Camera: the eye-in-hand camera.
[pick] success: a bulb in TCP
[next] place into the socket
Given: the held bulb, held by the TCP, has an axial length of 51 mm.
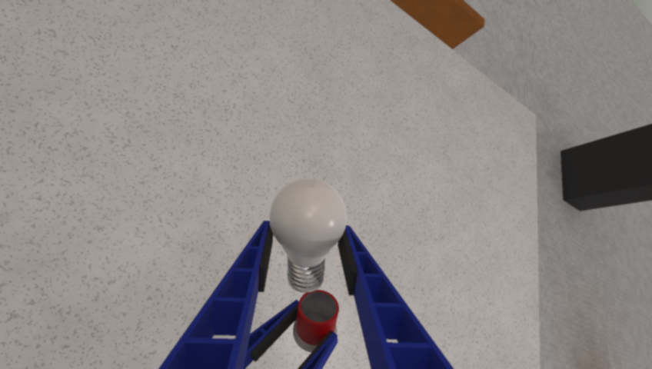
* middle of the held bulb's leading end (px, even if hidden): (305, 278)
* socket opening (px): (318, 306)
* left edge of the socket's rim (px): (301, 303)
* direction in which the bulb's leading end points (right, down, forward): [-0.07, 0.84, 0.54]
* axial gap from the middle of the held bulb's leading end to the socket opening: 27.4 mm
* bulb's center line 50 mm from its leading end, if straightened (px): (315, 188)
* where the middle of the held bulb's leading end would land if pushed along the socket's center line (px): (301, 316)

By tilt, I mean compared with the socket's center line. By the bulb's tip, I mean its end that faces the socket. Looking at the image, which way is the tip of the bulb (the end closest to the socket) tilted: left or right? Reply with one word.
right

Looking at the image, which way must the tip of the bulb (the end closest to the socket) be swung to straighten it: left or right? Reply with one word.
left

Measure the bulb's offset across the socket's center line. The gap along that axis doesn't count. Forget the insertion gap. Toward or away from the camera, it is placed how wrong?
Too much toward the camera

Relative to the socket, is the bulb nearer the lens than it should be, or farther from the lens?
Nearer
